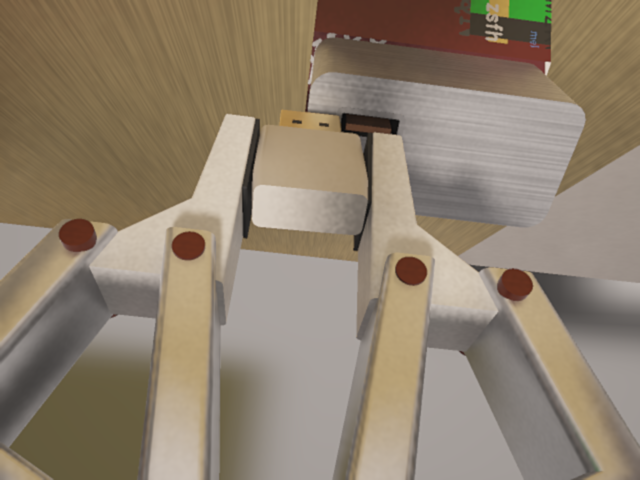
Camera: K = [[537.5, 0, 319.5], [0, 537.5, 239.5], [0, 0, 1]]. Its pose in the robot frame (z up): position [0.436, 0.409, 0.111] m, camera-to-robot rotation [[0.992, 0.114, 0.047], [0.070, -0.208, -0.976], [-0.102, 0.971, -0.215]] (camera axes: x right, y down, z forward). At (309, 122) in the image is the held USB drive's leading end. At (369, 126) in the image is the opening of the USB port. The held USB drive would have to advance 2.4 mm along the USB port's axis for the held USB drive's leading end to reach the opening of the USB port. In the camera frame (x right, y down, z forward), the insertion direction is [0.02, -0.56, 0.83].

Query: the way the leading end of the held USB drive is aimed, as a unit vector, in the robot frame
[-0.04, -0.68, -0.73]
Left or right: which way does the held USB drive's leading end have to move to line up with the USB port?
Right
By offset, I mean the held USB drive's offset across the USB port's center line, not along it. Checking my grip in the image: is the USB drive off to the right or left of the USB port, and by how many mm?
Left, 12.5 mm
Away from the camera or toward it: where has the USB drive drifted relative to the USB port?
Toward it
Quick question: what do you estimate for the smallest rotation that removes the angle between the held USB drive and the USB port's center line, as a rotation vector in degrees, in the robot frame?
[-1, -2, 2]
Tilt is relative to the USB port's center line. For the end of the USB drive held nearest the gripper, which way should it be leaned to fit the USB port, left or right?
left
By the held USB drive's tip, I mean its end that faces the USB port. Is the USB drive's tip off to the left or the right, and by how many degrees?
The left, 2.3°
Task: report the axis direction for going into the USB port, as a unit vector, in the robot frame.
[0.00, -0.69, -0.72]
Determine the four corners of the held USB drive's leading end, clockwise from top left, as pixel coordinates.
(281, 109), (339, 115), (336, 135), (279, 129)
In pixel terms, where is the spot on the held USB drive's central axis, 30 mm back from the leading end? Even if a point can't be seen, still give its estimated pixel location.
(309, 196)
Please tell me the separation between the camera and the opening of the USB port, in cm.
11.7 cm
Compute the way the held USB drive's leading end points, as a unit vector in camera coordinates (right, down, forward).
[-0.02, -0.57, 0.82]
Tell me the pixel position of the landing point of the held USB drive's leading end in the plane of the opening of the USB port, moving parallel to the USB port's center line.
(309, 118)
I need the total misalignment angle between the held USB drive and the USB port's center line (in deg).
2.6°
